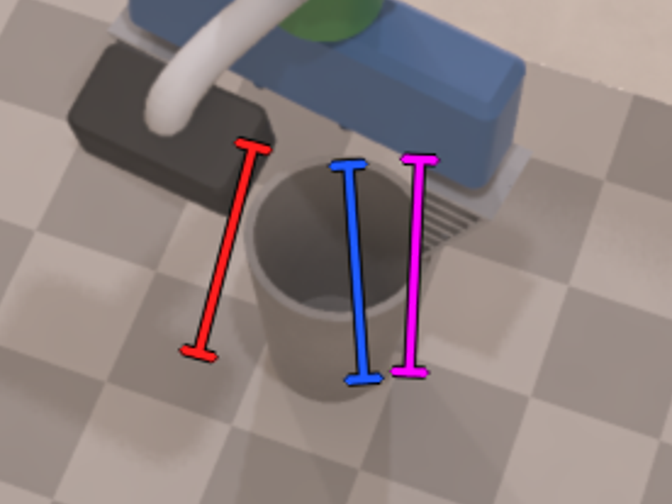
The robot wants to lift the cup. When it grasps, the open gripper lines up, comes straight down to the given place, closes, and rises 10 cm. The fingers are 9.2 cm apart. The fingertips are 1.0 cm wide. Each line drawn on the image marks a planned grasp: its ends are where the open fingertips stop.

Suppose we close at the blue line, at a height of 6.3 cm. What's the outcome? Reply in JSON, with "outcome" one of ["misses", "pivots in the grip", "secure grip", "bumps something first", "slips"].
{"outcome": "secure grip"}
